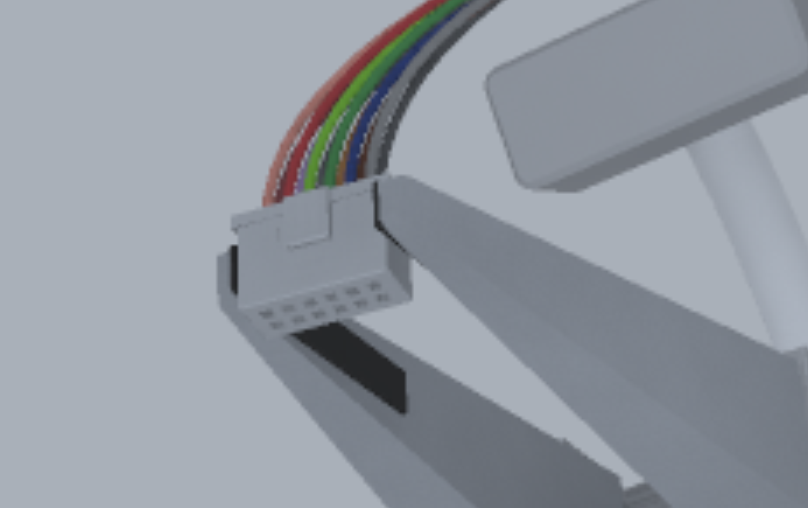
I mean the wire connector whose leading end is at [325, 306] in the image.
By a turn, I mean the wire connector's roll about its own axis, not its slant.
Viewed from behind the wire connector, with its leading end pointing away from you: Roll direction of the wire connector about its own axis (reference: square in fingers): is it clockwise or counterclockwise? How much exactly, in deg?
counterclockwise, 12°
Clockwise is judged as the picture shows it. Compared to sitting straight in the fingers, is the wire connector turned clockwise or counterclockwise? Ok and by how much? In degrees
clockwise, 12°
